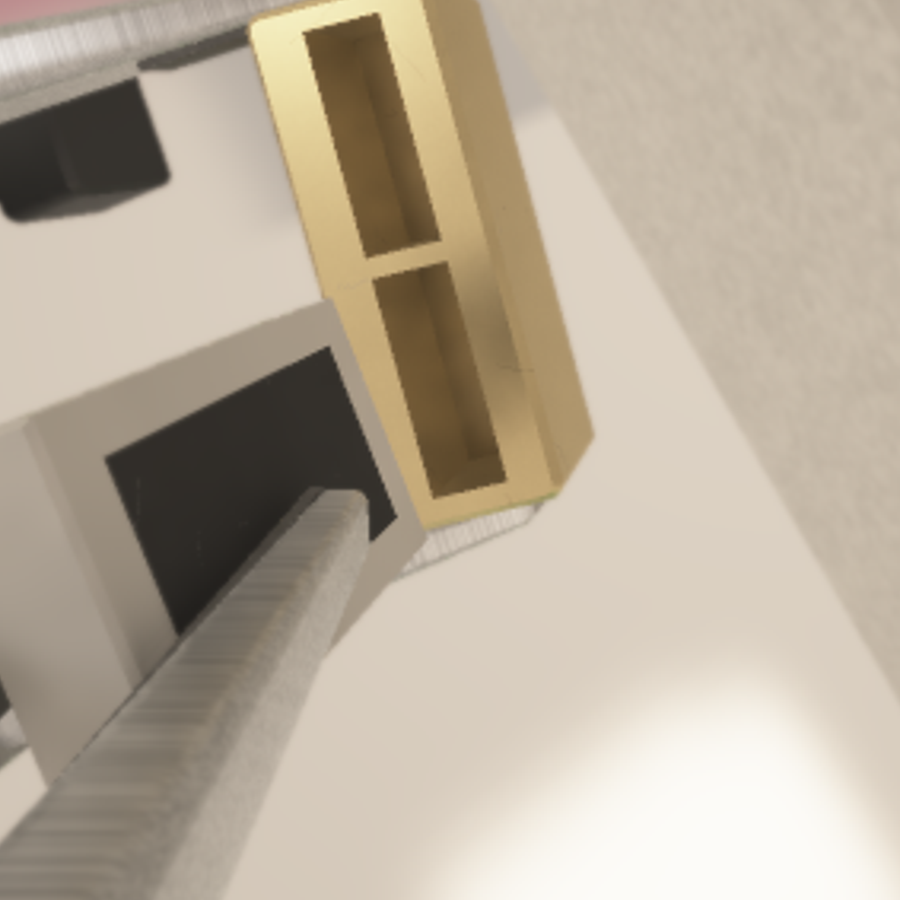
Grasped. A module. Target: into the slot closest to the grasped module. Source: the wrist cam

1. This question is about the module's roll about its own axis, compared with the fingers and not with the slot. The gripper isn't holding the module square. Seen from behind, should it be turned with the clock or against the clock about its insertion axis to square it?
It should be turned with the clock.

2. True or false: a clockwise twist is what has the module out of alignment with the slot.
False

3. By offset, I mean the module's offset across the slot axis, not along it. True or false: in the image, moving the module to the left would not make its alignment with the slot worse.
False
